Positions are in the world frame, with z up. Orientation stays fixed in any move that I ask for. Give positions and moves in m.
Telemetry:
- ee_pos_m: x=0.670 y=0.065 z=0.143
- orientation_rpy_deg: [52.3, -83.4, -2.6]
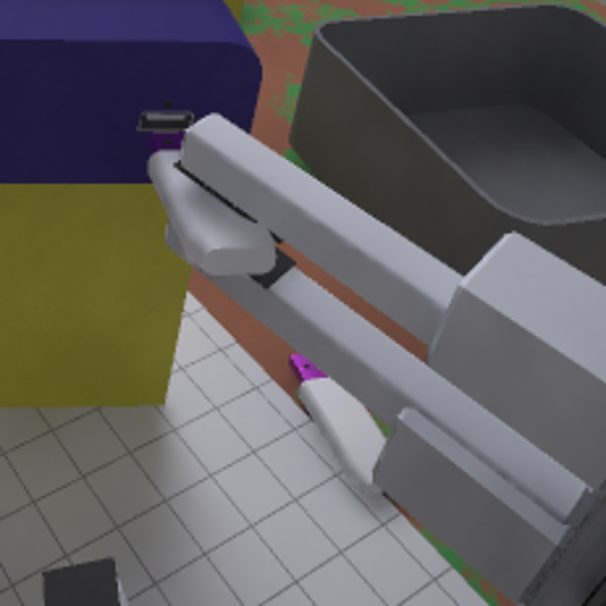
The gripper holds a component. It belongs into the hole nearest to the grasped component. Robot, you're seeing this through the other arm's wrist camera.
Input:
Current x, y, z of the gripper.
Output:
x=0.670 y=0.065 z=0.143
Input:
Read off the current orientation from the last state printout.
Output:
[52.3, -83.4, -2.6]
